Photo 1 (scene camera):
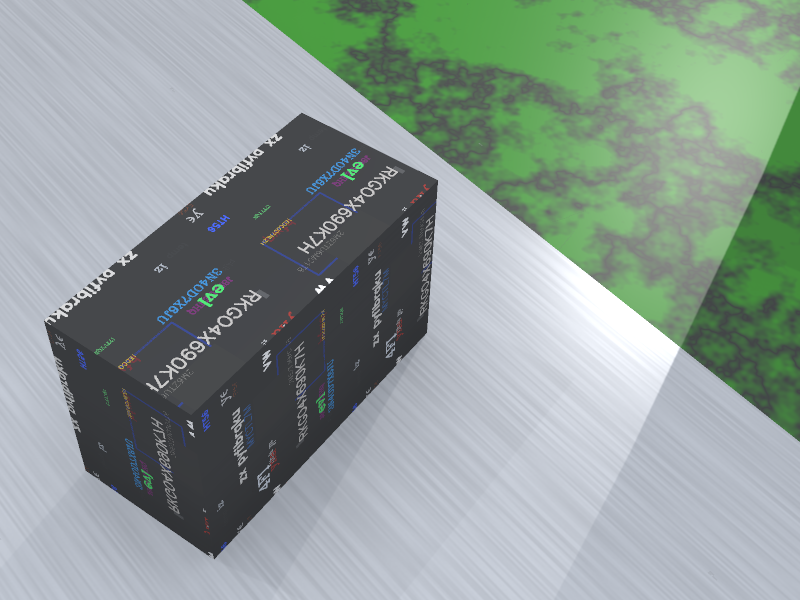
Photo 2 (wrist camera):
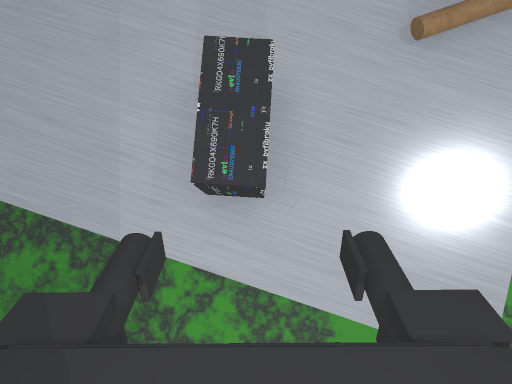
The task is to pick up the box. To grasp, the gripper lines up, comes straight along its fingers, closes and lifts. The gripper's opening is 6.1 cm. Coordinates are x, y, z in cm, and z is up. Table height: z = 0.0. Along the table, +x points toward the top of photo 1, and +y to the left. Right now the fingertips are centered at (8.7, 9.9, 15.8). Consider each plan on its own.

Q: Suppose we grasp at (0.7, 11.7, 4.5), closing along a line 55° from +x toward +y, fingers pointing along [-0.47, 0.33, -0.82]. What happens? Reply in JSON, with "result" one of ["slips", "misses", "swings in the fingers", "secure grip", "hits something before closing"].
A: {"result": "hits something before closing"}

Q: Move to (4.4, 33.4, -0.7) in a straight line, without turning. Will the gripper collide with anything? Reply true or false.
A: true

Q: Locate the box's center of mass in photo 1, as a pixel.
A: (259, 327)

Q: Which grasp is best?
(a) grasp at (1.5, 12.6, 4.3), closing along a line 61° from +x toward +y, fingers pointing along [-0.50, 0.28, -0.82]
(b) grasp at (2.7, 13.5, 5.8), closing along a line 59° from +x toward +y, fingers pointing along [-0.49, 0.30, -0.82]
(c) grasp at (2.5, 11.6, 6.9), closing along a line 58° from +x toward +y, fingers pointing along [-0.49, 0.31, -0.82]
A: (a)

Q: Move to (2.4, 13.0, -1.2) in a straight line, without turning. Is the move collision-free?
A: No.

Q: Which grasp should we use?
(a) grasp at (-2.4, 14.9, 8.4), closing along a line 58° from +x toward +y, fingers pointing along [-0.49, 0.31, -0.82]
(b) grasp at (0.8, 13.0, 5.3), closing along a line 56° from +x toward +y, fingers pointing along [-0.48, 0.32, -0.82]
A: (b)

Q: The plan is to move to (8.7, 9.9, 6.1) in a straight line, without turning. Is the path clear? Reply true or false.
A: true

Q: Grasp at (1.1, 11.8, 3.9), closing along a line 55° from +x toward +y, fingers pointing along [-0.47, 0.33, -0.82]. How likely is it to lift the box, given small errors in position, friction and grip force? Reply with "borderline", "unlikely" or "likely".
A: borderline
